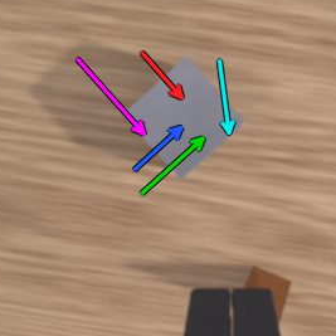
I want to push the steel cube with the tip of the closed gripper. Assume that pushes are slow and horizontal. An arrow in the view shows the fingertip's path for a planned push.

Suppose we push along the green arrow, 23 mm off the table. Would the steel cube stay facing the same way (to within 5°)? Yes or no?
No
